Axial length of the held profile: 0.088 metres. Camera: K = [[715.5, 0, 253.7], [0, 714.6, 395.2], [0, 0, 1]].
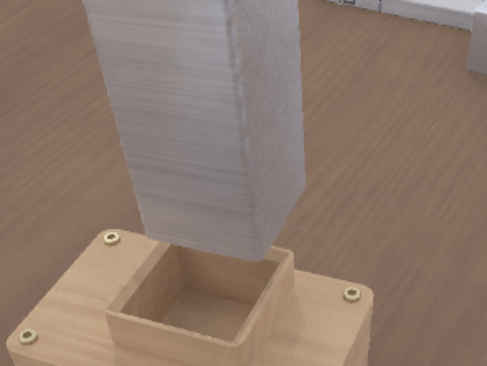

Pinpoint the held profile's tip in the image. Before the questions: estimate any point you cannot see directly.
x=227, y=209
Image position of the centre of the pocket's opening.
x=200, y=280
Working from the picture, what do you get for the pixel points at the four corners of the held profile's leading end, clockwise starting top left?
x=197, y=162, x=308, y=182, x=261, y=263, x=142, y=237
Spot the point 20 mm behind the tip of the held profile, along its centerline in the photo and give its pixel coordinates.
x=215, y=134
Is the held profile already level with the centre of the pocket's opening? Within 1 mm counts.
No
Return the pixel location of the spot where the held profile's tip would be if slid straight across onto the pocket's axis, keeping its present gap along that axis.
x=193, y=227
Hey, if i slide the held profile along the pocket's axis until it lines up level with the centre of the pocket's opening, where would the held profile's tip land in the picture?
x=232, y=263
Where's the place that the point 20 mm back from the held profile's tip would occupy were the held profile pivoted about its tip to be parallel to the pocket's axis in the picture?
x=219, y=131
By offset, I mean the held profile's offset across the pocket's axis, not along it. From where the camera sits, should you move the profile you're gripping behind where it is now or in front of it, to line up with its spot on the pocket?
In front
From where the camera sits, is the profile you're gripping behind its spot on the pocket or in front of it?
Behind
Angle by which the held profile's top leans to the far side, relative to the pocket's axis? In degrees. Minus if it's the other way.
-2.5
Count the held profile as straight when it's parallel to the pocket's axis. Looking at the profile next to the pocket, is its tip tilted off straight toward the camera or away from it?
Its tip is tilted off away from the camera.
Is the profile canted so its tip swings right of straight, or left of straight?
Right
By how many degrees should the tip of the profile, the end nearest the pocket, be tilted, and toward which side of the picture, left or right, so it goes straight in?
2.3° to the left
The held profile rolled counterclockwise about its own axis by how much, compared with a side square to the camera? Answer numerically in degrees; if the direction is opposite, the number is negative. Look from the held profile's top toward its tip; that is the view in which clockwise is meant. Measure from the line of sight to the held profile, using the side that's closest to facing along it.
-29.3
